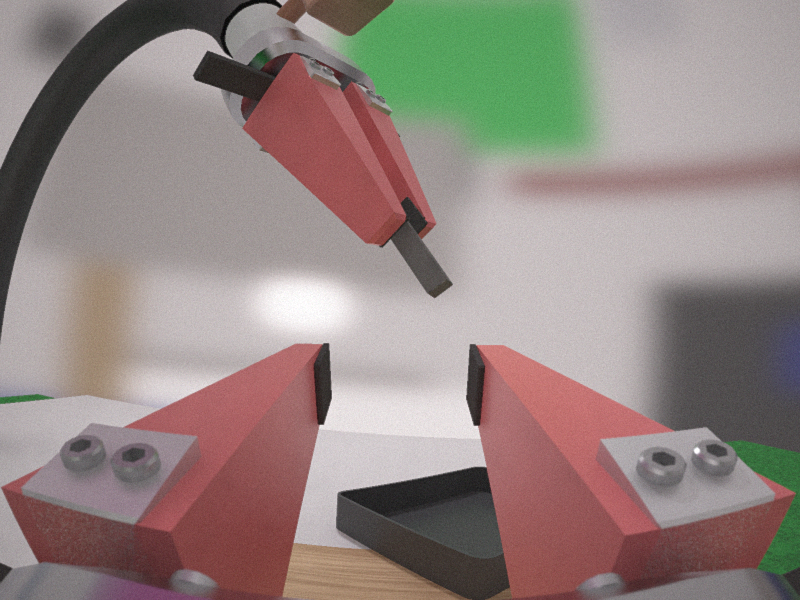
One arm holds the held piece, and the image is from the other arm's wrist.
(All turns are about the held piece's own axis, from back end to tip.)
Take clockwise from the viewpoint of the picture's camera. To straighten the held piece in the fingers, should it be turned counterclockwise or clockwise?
Counterclockwise
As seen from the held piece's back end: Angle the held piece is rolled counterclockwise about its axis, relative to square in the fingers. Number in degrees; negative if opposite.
+18
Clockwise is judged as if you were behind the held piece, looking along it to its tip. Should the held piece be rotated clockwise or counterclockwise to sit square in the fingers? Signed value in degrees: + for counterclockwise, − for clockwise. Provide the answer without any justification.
-18
